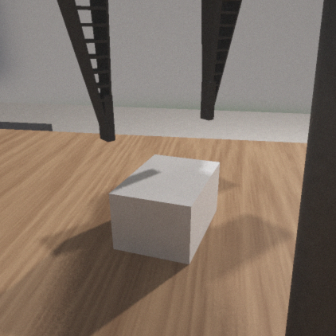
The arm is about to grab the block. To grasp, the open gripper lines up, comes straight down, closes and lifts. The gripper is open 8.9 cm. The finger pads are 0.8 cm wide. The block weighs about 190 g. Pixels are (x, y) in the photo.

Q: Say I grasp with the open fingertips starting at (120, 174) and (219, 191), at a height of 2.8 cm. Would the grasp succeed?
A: Yes
